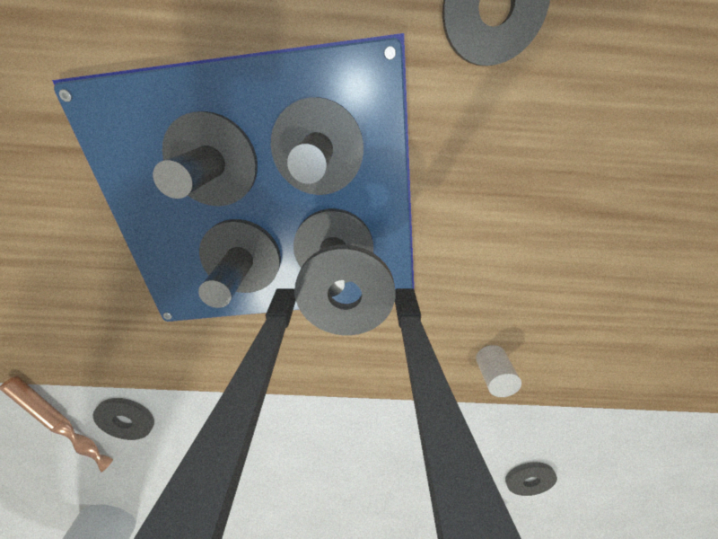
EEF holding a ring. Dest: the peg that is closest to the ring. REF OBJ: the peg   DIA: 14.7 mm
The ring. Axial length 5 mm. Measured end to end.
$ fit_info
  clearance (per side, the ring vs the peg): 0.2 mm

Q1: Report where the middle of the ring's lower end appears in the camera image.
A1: [345, 289]

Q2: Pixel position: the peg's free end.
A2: [328, 283]

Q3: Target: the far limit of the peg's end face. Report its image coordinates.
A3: [326, 297]

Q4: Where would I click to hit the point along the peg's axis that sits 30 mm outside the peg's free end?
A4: [321, 324]

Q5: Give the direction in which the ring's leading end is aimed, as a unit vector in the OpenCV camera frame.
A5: [0.04, -0.46, 0.89]

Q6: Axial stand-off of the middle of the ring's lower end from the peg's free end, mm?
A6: 2.8 mm

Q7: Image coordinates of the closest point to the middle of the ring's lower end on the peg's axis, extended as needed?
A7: [327, 286]

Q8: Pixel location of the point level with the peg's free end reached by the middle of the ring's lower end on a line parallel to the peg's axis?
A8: [345, 286]

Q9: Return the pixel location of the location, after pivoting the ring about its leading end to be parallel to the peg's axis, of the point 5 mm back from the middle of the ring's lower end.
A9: [345, 295]

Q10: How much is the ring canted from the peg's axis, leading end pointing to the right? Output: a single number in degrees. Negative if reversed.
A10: +2
